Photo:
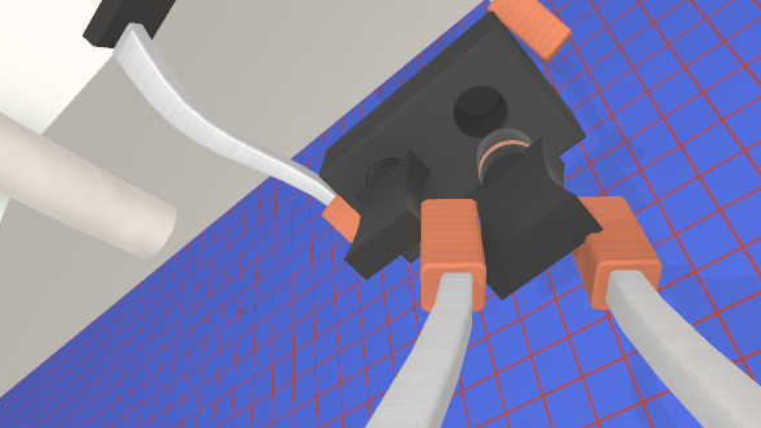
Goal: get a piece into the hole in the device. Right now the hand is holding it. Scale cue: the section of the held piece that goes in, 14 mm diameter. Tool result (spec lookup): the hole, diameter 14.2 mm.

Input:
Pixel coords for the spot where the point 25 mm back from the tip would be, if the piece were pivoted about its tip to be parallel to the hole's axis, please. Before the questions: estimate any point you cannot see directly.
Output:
(518, 205)

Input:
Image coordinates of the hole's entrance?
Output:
(480, 113)

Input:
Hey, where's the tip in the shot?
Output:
(505, 154)

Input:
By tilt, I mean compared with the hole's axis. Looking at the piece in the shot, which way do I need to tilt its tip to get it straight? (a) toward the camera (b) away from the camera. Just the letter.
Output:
a

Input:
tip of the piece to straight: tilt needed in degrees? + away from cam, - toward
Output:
-6°

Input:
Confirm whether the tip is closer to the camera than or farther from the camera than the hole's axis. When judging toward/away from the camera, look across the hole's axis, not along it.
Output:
Farther

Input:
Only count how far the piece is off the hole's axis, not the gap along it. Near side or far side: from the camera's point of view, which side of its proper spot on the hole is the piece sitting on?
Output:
Far side

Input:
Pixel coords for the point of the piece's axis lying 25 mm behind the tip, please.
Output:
(518, 192)

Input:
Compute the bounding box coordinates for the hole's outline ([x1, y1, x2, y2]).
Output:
[453, 87, 507, 138]

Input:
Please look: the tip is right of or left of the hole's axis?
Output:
Right
